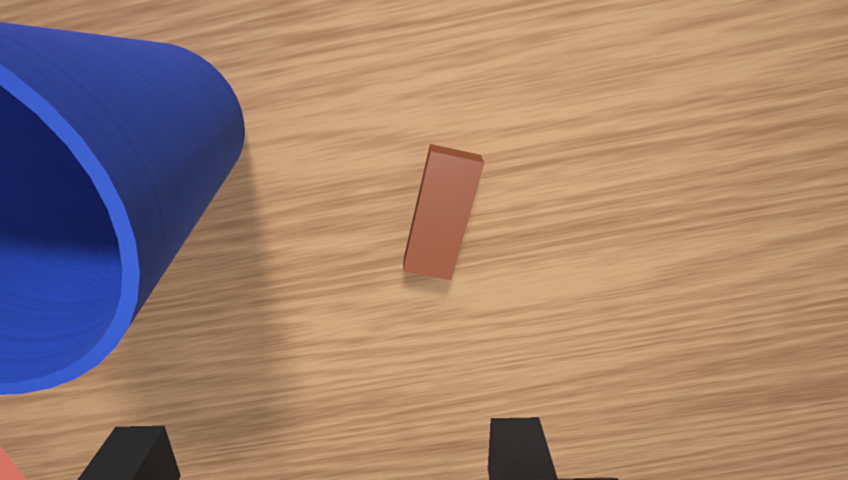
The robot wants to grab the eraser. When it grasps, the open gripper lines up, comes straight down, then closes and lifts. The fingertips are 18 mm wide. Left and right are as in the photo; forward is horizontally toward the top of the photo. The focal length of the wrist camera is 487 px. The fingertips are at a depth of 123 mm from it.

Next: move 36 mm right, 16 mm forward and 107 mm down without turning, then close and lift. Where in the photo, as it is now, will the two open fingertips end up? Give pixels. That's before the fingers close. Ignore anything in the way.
(357, 221) and (538, 217)

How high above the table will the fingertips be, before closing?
8 mm

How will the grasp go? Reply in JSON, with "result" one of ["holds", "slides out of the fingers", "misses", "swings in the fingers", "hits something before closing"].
{"result": "holds"}

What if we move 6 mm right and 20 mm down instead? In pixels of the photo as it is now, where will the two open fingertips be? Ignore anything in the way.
(224, 393) and (498, 387)

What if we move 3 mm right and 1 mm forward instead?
(184, 445) and (499, 438)

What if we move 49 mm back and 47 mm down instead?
(257, 440) and (464, 435)
